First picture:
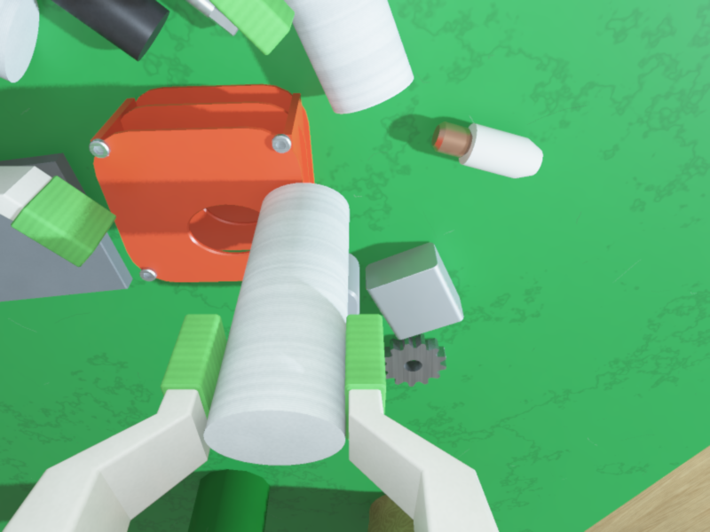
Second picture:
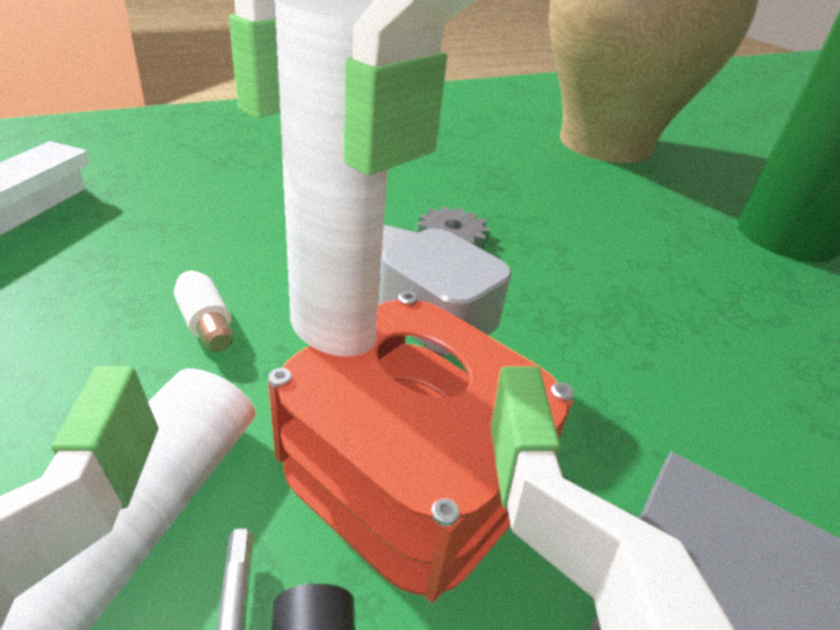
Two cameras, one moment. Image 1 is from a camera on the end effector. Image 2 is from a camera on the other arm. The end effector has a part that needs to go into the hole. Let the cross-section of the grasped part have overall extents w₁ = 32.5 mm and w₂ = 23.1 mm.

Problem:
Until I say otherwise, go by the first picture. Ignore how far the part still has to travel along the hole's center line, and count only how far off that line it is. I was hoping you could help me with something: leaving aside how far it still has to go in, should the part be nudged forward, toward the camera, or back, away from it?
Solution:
back

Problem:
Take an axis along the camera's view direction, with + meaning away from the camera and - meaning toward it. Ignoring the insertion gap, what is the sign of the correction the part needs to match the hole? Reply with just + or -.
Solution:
+

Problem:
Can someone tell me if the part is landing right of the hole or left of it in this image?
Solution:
It's landing right of it.

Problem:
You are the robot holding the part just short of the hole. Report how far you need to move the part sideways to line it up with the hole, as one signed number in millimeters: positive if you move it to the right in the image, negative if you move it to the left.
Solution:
-25 mm

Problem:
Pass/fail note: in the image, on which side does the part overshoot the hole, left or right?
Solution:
Right

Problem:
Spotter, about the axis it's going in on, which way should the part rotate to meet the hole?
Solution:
Counterclockwise

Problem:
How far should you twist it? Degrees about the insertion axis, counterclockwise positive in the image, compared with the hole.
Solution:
+1.7

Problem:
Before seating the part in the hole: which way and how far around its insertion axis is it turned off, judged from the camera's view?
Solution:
clockwise 1.7°
